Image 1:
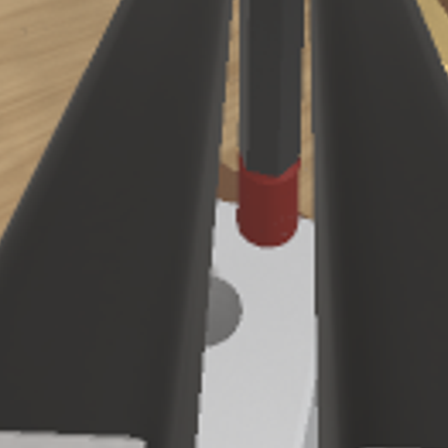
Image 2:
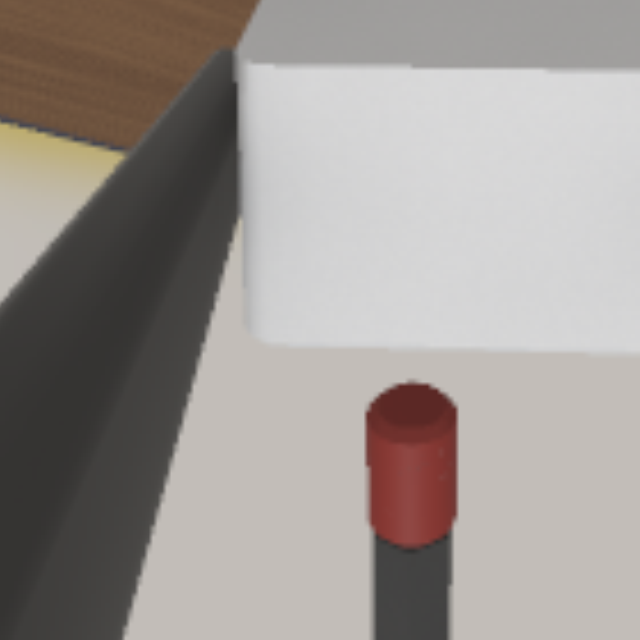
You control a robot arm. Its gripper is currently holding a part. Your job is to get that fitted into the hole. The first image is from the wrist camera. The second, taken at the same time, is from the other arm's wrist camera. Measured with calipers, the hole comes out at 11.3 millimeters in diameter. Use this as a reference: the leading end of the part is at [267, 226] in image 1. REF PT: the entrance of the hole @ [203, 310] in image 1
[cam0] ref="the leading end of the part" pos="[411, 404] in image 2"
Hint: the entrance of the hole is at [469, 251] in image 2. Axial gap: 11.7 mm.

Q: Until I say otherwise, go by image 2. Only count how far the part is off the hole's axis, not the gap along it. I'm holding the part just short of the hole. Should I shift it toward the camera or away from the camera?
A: I should shift it away from the camera.

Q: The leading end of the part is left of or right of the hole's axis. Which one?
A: left
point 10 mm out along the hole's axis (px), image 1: [202, 255]
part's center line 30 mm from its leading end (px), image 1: [271, 49]
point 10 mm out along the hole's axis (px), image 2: [468, 340]
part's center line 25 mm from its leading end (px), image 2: [412, 624]
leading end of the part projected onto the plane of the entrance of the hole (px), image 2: [411, 295]
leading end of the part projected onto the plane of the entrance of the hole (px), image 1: [266, 290]
